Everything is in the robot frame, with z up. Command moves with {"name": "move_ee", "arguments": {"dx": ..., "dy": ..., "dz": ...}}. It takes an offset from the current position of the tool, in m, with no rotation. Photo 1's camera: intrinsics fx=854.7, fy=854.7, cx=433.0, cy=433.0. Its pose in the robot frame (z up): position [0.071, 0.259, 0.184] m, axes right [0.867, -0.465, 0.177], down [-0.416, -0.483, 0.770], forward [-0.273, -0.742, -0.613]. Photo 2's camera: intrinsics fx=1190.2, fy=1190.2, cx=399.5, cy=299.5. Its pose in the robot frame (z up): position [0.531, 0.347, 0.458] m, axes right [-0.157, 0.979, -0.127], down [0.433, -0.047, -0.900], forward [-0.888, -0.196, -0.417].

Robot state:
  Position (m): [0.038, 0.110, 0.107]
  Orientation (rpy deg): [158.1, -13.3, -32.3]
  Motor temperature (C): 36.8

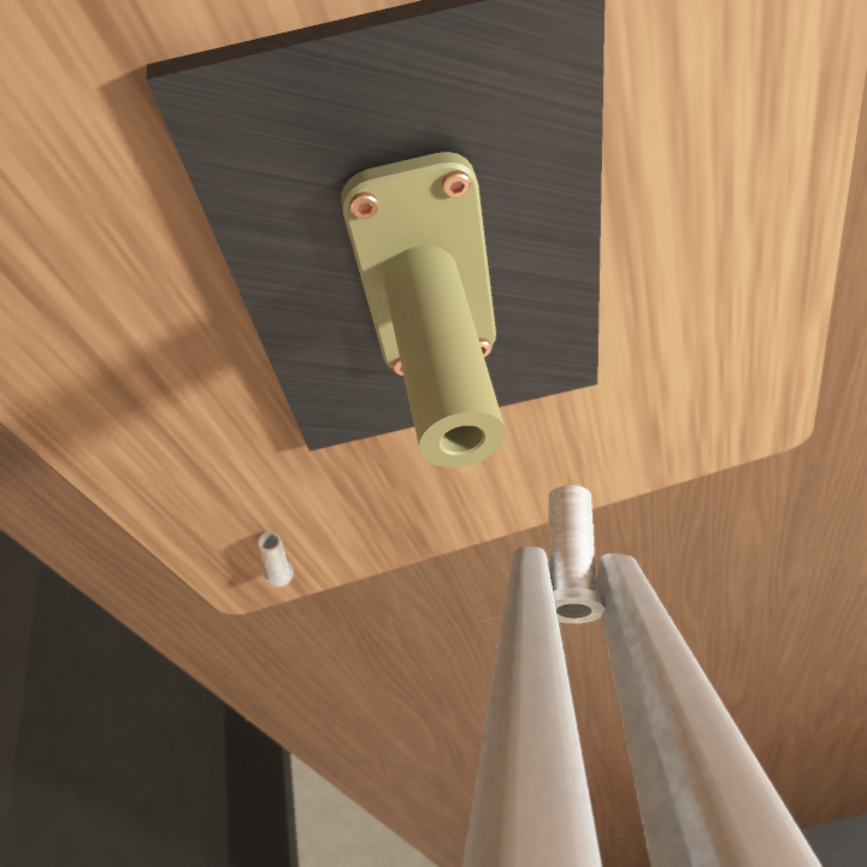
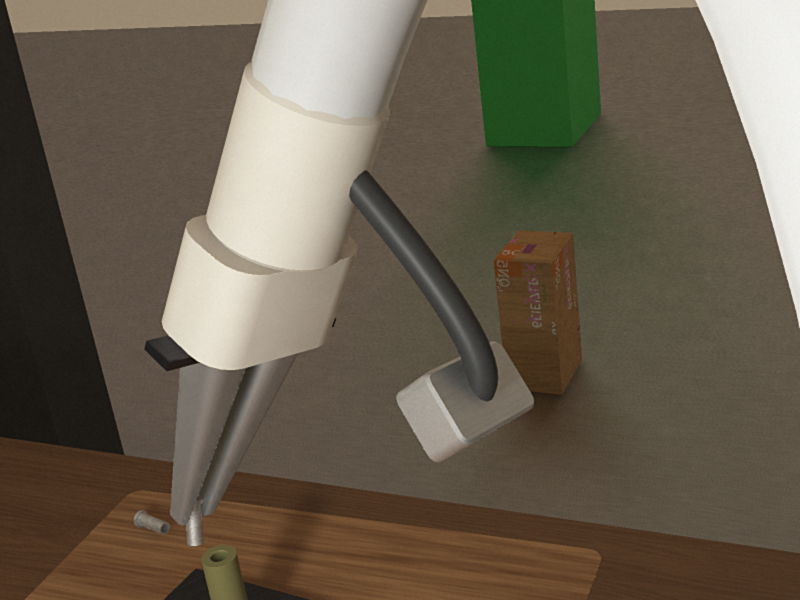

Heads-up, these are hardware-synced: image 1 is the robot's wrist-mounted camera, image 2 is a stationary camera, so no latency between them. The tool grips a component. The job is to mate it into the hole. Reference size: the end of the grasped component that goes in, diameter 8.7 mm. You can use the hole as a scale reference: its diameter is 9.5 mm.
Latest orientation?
[158.1, -13.3, -32.3]
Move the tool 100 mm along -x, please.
{"name": "move_ee", "arguments": {"dx": -0.100, "dy": 0.000, "dz": 0.000}}
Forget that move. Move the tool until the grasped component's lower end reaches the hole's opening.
{"name": "move_ee", "arguments": {"dx": -0.018, "dy": 0.003, "dz": -0.023}}
